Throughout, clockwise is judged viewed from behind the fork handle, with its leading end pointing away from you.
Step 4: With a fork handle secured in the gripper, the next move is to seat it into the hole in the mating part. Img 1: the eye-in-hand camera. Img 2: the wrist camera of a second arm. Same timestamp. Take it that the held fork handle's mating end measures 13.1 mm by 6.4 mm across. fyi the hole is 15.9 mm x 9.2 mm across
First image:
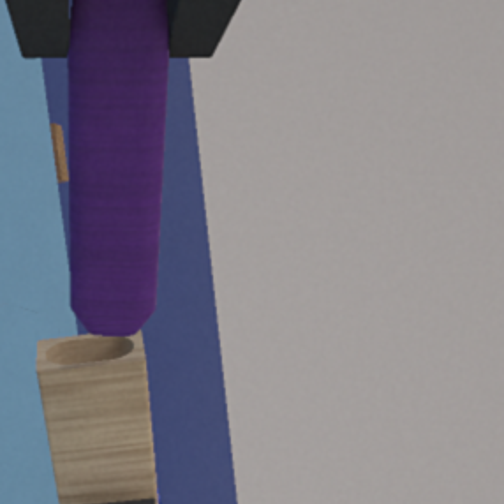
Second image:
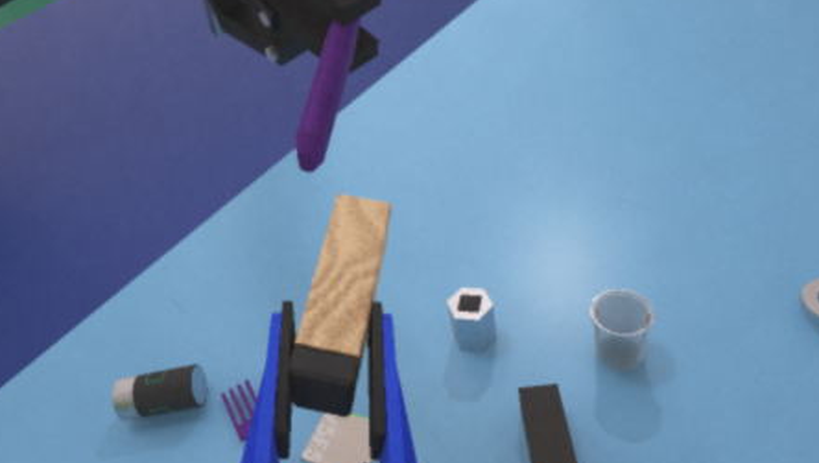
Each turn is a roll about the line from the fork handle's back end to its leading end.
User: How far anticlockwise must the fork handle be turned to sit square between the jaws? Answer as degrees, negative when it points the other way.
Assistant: 3
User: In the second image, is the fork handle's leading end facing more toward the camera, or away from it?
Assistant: toward
